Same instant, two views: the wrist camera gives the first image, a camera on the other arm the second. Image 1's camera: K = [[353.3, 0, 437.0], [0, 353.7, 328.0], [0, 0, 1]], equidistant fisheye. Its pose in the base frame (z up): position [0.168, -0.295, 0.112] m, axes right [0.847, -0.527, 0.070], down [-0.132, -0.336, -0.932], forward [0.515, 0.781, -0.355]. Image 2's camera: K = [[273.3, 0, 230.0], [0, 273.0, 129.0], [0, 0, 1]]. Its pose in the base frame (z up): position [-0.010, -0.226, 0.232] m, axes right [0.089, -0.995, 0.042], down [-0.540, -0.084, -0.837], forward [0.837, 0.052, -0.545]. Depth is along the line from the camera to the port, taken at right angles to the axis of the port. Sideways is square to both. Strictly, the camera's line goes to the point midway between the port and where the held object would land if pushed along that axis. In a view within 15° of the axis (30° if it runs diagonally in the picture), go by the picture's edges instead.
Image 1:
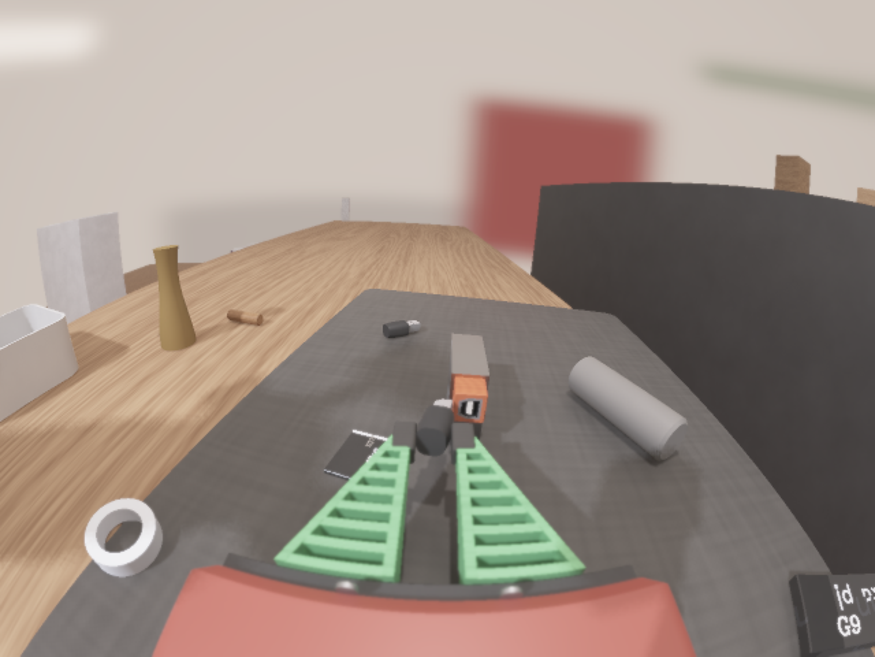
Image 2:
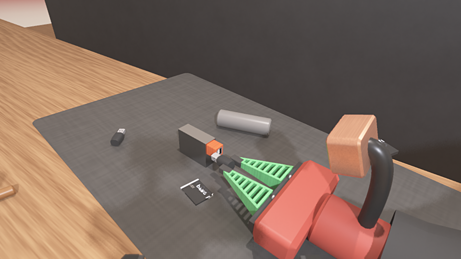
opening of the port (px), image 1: (469, 408)
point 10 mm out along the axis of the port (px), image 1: (470, 422)
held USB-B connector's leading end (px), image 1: (443, 407)
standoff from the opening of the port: 1.0 mm
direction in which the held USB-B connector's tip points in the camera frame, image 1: [0.16, -0.19, 0.97]
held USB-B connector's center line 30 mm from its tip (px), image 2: (230, 165)
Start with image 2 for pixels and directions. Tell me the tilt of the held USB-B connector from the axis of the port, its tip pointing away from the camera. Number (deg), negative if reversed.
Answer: 12
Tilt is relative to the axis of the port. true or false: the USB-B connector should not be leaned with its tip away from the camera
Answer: true
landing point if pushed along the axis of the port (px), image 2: (212, 156)
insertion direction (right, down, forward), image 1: [0.04, -0.35, 0.93]
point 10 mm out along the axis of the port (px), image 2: (225, 155)
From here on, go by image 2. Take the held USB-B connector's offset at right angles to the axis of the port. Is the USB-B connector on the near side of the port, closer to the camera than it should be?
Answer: Yes
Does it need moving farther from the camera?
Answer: Yes.
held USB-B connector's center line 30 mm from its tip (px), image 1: (430, 441)
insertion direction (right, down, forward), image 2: [-0.77, -0.37, 0.51]
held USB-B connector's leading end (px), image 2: (213, 156)
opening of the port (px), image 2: (219, 151)
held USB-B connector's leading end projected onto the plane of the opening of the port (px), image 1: (443, 406)
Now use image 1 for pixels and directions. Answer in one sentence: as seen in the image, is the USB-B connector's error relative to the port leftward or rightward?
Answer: Its error is leftward.
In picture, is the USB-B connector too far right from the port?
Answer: No
